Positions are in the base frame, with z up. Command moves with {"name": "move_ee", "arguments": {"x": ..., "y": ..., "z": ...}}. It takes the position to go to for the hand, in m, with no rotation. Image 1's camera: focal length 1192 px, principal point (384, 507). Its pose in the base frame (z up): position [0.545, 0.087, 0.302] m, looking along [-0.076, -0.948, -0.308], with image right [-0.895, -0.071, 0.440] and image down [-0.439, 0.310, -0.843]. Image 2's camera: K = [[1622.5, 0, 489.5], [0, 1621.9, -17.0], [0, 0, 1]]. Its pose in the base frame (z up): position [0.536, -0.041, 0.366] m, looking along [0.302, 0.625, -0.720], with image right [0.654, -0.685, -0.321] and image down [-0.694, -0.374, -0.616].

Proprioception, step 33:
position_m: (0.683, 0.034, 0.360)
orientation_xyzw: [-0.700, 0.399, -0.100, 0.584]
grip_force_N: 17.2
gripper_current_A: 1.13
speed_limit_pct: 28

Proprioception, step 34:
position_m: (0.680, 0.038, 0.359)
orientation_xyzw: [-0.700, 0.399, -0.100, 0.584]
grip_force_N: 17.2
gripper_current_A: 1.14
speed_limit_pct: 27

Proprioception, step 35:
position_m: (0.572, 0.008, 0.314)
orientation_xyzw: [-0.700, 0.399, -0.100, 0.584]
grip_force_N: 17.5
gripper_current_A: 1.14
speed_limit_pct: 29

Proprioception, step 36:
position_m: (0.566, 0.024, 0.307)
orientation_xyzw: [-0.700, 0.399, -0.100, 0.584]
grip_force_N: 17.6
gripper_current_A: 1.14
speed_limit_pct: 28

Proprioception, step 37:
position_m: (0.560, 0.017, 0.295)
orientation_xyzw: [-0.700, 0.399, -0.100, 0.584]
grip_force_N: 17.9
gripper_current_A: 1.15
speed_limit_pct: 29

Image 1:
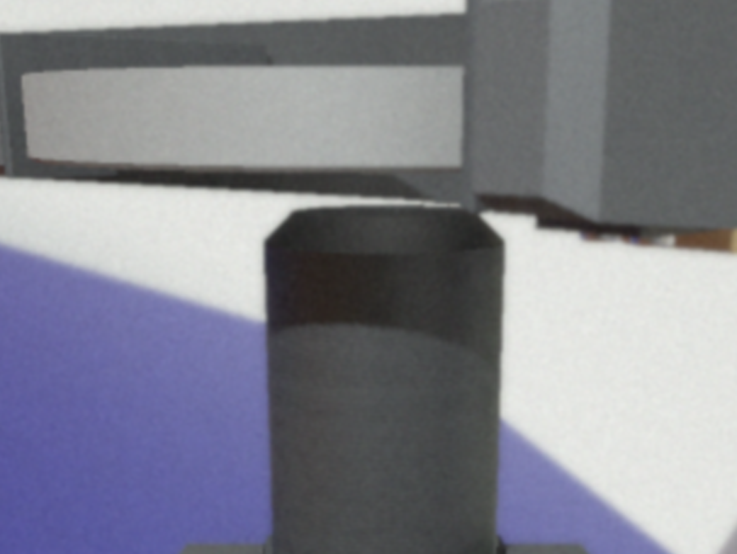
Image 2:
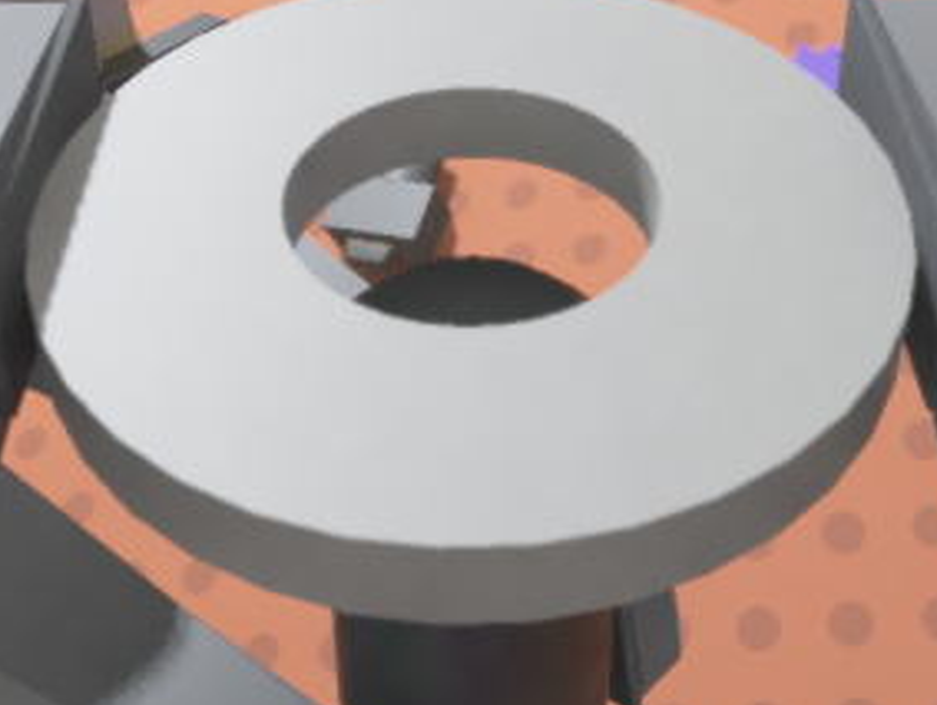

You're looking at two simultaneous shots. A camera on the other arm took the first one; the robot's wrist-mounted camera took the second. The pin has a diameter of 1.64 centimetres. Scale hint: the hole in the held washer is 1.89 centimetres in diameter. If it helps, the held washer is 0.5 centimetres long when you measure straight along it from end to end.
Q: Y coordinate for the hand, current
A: 0.017 m
